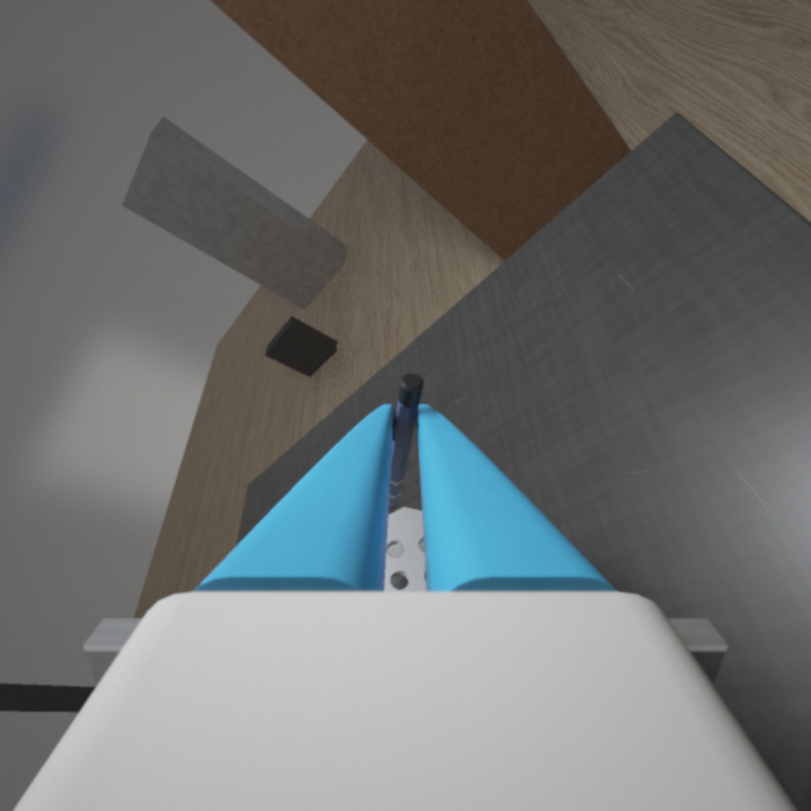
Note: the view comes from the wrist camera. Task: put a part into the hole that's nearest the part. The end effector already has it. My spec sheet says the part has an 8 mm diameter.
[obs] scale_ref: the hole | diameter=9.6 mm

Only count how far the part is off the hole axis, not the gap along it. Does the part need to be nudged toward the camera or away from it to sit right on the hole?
Toward it
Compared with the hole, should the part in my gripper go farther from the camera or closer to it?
It should go closer to the camera.
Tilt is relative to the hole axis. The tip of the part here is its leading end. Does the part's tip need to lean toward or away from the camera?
It needs to lean toward the camera.
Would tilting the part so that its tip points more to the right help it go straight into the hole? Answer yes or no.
yes
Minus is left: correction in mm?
3 mm
